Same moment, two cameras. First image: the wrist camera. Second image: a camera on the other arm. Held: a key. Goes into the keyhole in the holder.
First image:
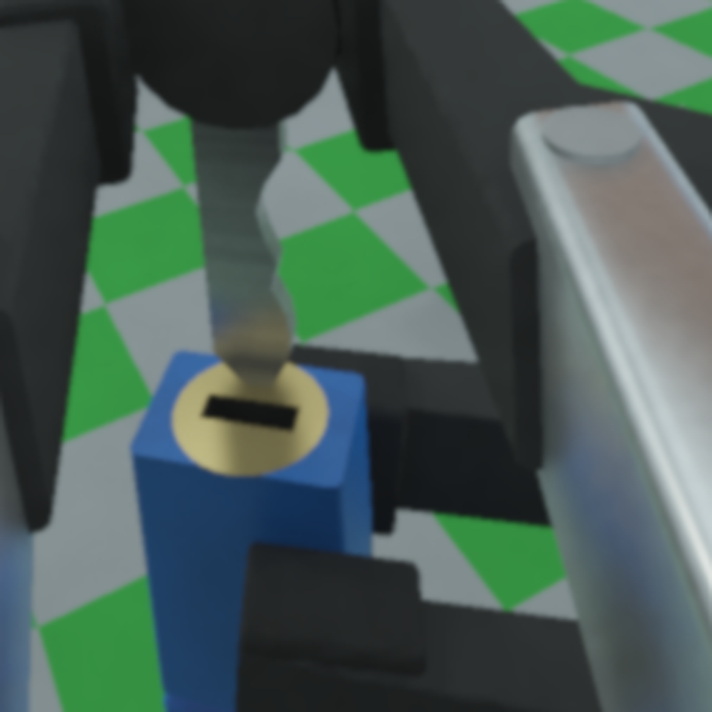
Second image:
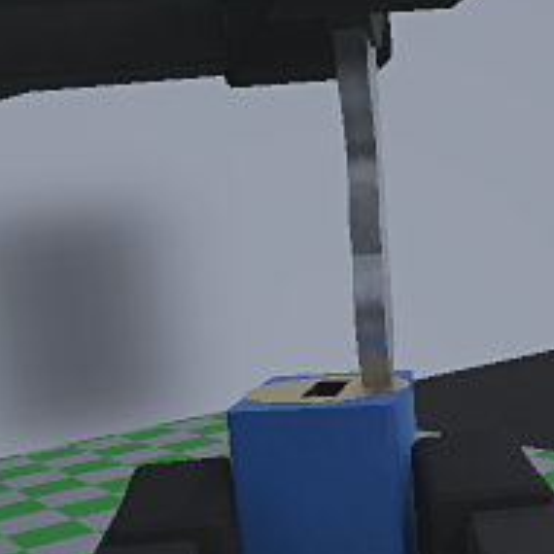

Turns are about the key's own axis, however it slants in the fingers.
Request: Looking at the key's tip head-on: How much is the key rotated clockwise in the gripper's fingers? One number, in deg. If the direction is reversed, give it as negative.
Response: -18
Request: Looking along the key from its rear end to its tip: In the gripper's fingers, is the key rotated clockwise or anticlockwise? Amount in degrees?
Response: 18 degrees clockwise
